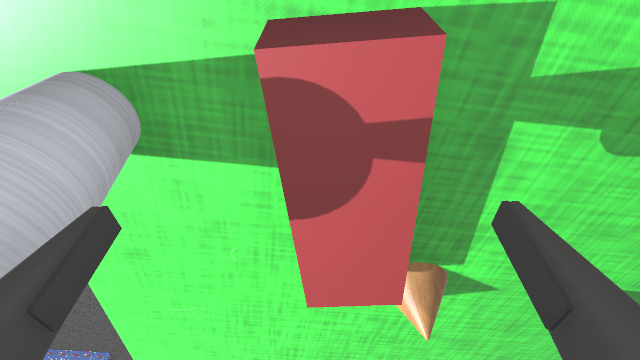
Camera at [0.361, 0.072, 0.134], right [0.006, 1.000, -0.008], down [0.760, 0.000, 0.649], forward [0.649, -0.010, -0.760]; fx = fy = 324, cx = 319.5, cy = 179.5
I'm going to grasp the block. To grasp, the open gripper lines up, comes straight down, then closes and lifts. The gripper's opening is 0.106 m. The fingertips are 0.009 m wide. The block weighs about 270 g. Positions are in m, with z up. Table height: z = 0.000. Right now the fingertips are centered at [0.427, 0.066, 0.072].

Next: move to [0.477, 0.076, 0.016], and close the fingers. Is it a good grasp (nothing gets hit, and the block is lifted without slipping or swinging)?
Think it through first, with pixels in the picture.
Open fingertips: [228, 204] and [435, 201]
Their height above the table: 0.016 m
Way in: clear.
The fingers overlap it by 0.017 m from their tips.
Width at the pads: 0.058 m
Once gripped, the pads press on it head-on.
Weight: about 270 g
Center of mass: [350, 194], 0.006 m horizontally from the middle of where it's gripped
The pads can hold that.
Answer: Yes.
